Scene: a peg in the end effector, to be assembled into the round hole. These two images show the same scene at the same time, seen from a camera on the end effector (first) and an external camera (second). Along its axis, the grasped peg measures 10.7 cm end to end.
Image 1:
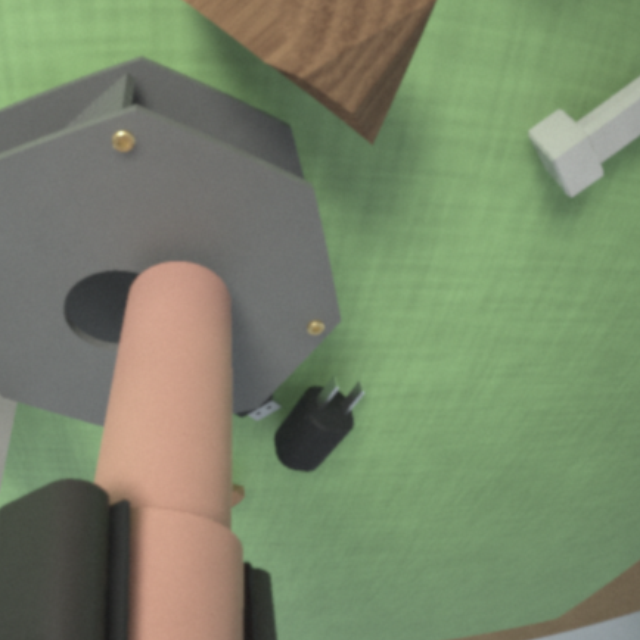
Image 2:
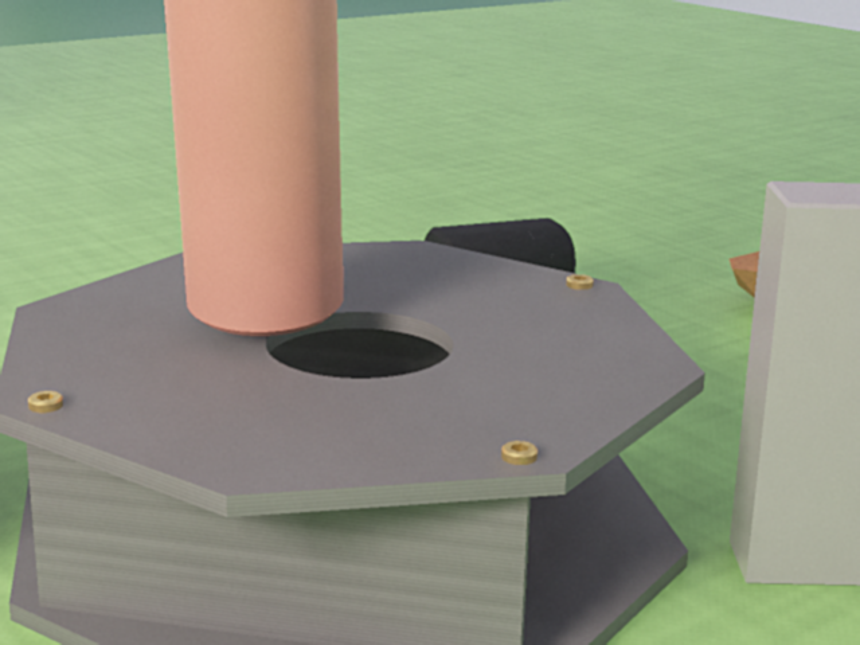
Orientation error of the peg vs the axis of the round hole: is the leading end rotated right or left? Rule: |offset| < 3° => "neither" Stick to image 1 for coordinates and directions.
Right
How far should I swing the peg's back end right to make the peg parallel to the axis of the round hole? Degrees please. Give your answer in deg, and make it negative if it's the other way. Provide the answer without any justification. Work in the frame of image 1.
4
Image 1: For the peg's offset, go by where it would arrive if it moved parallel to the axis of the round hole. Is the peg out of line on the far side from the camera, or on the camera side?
On the camera side, 9.7 mm.
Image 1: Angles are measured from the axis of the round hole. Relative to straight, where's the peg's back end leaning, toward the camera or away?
It's leaning toward the camera.
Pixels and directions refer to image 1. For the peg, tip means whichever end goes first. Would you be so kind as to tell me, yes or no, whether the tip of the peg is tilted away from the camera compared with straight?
Yes
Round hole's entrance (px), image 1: (119, 313)
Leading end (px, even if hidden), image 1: (179, 299)
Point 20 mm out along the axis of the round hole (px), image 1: (115, 364)
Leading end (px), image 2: (266, 305)
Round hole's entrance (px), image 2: (359, 343)
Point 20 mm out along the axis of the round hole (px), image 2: (360, 235)
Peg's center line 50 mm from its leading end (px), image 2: (253, 36)
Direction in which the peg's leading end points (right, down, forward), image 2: [0.00, 0.90, 0.43]
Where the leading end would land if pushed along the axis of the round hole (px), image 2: (266, 324)
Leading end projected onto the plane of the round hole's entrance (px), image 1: (179, 291)
